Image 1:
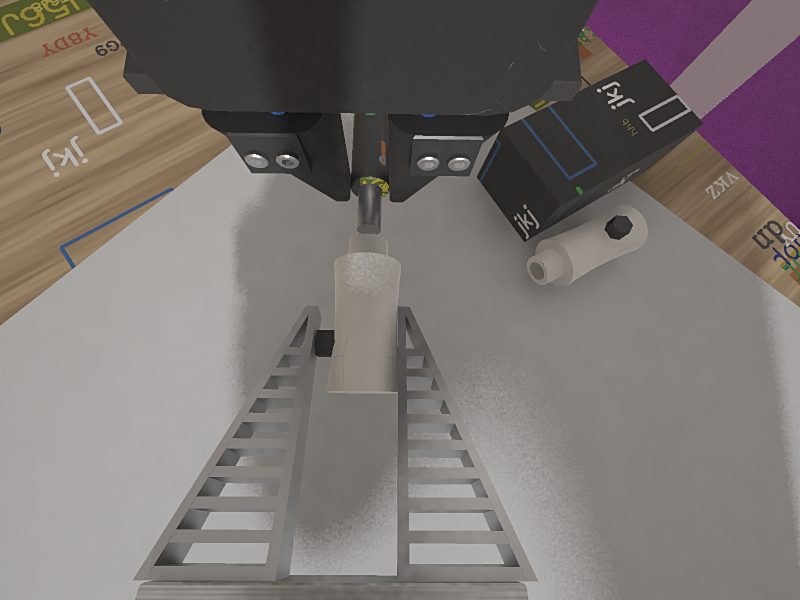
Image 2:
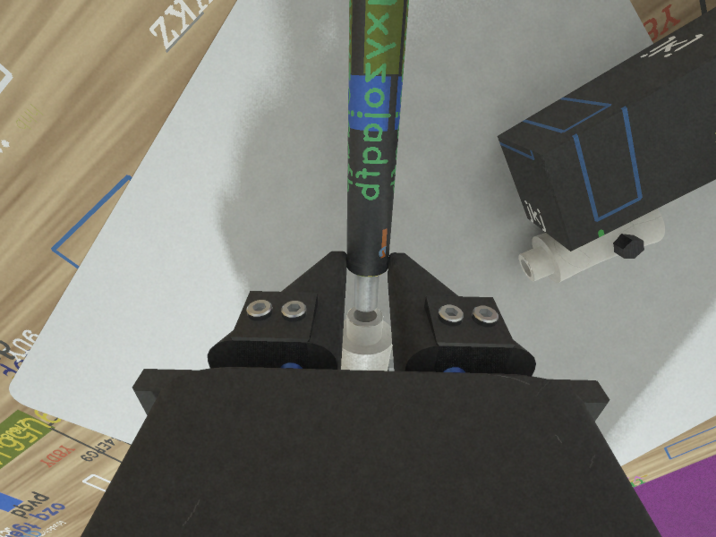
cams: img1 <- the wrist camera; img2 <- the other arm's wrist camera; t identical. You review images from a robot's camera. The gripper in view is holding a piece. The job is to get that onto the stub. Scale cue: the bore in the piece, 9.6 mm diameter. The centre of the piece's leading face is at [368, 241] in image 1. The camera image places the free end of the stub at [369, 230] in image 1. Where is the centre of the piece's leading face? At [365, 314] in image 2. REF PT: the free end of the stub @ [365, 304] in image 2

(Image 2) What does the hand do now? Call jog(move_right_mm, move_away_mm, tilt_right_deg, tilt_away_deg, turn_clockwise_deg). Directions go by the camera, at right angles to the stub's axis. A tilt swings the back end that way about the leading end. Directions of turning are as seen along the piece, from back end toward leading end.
jog(0.0, 0.0, 0, 0, 0)

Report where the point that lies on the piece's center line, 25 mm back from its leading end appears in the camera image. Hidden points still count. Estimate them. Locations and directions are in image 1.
[366, 304]

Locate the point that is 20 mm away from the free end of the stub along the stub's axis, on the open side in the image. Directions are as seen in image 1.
[367, 278]

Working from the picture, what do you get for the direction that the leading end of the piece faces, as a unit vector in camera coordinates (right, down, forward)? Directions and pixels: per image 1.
[0.01, -0.97, 0.26]

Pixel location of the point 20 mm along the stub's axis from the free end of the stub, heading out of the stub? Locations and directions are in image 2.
[363, 342]

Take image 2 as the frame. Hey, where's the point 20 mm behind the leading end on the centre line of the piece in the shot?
[363, 351]

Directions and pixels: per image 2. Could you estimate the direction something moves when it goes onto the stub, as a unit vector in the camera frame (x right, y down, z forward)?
[0.03, -0.86, -0.50]

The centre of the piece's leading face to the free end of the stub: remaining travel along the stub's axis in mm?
5 mm

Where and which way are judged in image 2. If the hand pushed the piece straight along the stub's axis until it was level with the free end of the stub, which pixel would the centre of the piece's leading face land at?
[365, 304]

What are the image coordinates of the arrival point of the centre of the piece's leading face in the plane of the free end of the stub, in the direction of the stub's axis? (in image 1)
[369, 230]
